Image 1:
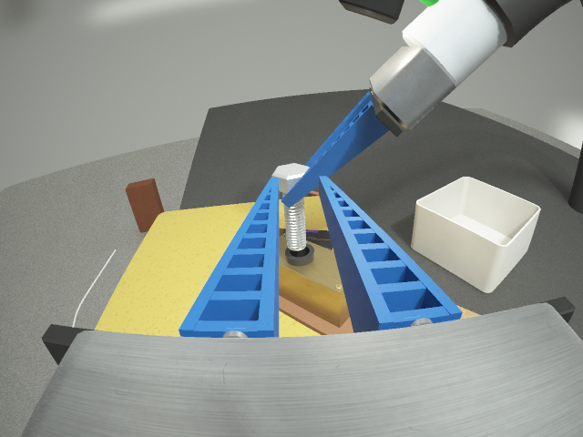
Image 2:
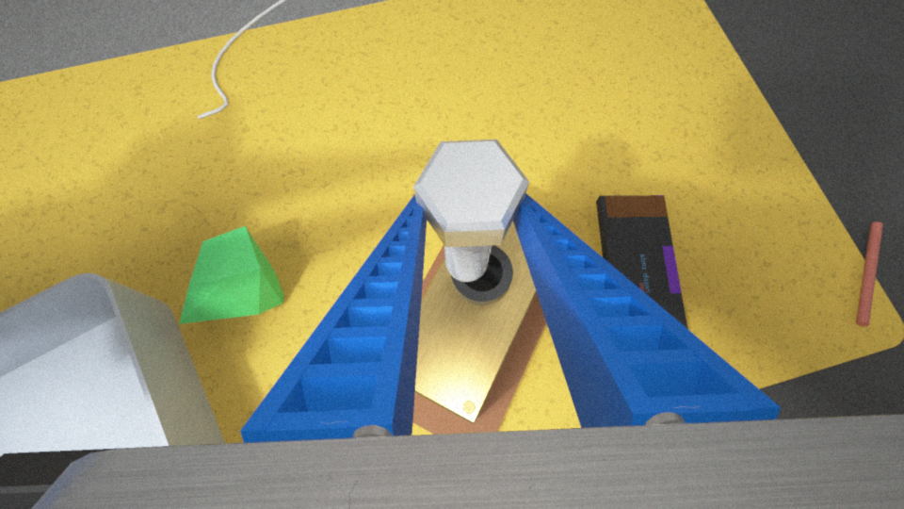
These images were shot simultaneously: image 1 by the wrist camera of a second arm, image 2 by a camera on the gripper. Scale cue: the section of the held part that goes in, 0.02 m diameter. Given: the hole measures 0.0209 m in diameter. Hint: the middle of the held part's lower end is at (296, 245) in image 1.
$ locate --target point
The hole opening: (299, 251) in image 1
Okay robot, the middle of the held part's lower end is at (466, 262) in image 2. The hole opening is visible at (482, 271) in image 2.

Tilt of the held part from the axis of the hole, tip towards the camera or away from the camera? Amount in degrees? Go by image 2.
away, 1 degree
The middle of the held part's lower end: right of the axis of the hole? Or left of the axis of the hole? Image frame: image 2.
left
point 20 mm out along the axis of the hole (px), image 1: (298, 235)
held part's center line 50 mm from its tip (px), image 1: (293, 201)
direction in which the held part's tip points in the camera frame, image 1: [0.07, 0.86, 0.51]
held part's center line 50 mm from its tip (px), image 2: (469, 221)
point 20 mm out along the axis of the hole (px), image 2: (483, 257)
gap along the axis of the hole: 13 mm
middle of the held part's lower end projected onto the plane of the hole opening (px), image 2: (466, 271)
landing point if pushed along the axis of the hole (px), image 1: (297, 255)
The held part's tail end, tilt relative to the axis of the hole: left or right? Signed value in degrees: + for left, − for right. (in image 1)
-1
